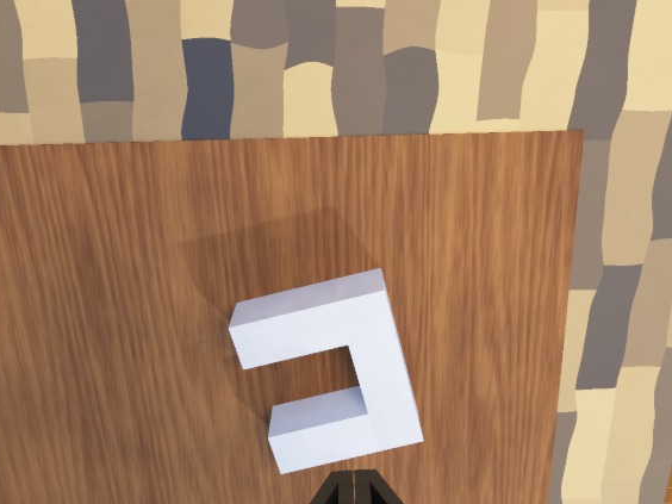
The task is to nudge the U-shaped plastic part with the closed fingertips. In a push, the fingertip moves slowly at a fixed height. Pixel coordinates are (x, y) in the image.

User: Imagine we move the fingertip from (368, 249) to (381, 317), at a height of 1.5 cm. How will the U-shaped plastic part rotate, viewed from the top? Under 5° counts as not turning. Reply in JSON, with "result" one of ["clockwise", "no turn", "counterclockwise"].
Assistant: {"result": "clockwise"}

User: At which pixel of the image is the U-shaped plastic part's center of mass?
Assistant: (340, 369)

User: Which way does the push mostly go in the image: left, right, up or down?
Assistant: down
